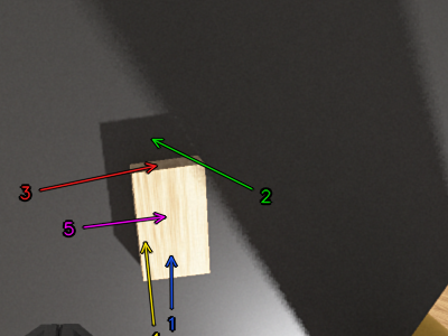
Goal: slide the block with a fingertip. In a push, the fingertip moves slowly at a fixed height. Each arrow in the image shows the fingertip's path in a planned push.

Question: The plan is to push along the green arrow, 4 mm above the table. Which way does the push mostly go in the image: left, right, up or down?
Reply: left

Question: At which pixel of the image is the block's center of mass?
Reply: (170, 219)

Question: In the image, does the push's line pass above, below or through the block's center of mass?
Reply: Above it

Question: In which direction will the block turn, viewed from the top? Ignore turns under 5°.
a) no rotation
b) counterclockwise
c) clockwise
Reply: b
